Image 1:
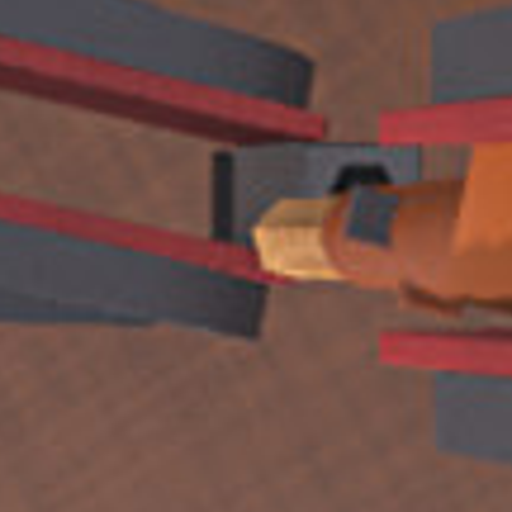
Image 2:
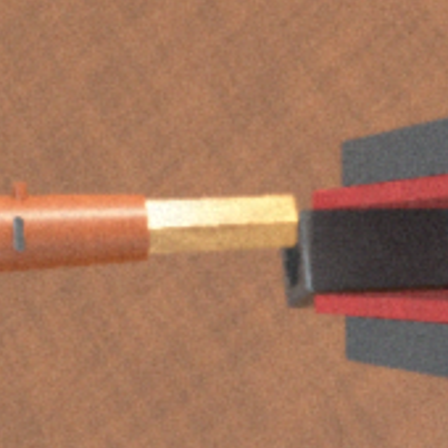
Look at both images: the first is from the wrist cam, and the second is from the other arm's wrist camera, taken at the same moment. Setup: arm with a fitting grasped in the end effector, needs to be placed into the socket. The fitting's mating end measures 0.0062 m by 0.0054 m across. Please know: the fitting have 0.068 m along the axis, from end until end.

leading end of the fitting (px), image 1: (288, 238)
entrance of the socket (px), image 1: (363, 201)
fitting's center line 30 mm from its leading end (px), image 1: (452, 237)
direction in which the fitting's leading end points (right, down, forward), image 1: [-0.43, -0.08, 0.90]
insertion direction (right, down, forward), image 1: [-0.39, -0.08, 0.92]
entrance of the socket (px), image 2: (292, 260)
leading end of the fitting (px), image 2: (291, 221)
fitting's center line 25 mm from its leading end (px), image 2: (57, 231)
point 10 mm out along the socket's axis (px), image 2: (205, 264)
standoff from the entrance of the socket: 1.6 mm
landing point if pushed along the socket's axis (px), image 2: (305, 220)
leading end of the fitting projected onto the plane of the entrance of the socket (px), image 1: (281, 238)

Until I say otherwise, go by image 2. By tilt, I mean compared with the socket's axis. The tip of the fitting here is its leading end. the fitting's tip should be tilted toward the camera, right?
no

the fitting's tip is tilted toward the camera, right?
yes

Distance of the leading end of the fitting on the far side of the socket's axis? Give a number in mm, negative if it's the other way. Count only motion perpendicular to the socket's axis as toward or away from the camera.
-6.0

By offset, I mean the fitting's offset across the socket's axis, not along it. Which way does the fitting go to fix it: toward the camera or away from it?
Away from the camera, 6.0 mm.

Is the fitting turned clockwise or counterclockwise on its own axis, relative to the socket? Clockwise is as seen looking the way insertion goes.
clockwise

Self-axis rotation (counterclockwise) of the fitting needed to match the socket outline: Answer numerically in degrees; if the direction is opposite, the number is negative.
14

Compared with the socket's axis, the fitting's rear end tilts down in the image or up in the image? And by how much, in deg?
0°

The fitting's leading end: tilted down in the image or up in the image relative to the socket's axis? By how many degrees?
0°

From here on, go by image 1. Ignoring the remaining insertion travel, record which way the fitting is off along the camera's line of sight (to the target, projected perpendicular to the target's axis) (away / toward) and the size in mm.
Toward, 6.8 mm

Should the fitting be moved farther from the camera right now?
Yes
